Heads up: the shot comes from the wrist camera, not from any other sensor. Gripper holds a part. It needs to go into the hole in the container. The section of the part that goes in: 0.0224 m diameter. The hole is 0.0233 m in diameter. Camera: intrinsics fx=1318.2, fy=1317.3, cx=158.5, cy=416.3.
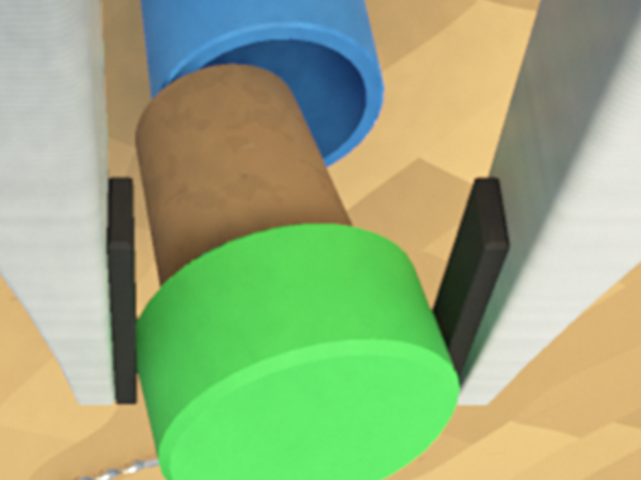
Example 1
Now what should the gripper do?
Tilt the part's rear end 7° to the left, pivoting on its leading end. Move the part 6.5 mm to the right. Then slide it straight in.
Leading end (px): (215, 127)
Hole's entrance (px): (269, 112)
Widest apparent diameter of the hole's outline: 197 px
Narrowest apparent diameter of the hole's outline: 135 px
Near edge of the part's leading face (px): (205, 68)
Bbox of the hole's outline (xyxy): [171, 38, 366, 177]
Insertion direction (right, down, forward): [-0.08, -0.86, 0.50]
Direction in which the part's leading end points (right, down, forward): [-0.20, -0.83, 0.52]
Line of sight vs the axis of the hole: 48°
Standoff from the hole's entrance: 1.3 mm
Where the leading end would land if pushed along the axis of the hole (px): (214, 119)
